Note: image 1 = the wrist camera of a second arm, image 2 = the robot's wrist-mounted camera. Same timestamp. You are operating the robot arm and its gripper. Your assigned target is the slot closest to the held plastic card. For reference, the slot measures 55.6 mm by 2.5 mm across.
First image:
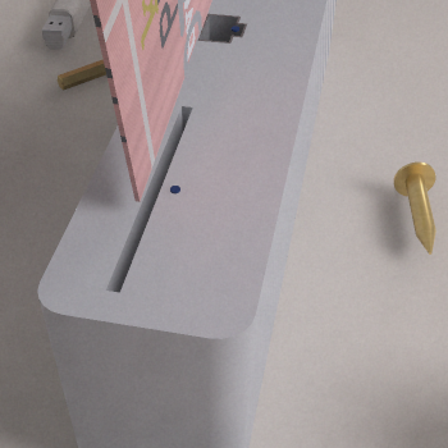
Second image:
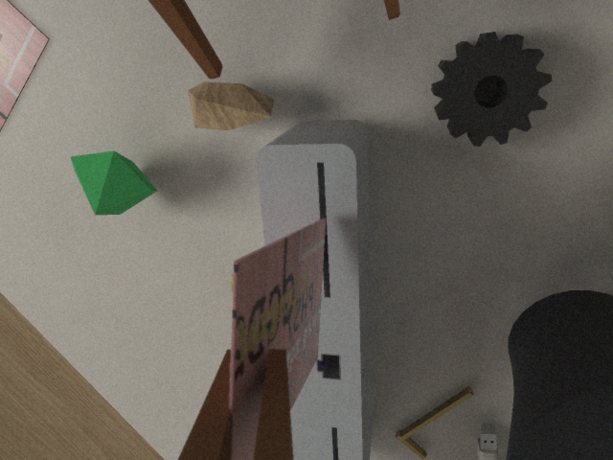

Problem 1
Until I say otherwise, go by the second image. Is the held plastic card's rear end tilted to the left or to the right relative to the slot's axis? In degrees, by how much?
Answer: Left, 6°

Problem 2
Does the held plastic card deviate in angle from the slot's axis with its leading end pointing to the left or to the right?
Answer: Right

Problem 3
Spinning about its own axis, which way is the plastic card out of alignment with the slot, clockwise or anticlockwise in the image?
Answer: It's out clockwise.

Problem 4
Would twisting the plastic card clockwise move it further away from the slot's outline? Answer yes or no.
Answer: Yes

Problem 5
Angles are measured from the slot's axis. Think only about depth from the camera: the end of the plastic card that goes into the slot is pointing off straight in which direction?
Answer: Away from the camera

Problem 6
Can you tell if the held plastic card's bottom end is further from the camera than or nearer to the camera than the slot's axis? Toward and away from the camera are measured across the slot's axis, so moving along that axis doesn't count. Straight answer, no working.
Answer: Further

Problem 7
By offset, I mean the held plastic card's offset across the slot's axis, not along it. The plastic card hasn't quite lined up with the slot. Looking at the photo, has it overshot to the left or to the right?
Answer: It has overshot to the right.

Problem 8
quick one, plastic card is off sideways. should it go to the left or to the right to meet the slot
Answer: to the left

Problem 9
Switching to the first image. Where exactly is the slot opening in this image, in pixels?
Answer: x=154, y=187

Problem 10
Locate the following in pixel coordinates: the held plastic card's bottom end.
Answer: x=178, y=89

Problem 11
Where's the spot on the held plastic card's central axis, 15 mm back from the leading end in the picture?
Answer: x=171, y=27

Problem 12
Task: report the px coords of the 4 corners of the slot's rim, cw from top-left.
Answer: x=181, y=106, x=193, y=107, x=119, y=292, x=105, y=290

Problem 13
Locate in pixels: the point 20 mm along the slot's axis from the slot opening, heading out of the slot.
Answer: x=148, y=92

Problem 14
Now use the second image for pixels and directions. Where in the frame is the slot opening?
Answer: x=324, y=234

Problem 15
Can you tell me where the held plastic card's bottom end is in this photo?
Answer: x=320, y=289

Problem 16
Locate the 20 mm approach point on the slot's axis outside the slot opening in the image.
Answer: x=314, y=257

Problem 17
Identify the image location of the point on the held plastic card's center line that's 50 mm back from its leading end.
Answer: x=283, y=335

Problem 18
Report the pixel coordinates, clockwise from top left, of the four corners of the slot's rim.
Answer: x=316, y=162, x=323, y=162, x=330, y=297, x=324, y=297

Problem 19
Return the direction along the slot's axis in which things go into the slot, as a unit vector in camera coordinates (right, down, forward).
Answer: [0.21, -0.37, 0.90]

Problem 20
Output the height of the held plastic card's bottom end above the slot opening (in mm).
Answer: 9.7 mm

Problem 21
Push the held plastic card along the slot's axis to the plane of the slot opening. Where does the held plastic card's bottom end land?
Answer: x=325, y=276

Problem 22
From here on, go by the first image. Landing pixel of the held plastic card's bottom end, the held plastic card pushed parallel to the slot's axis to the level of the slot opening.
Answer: x=179, y=132
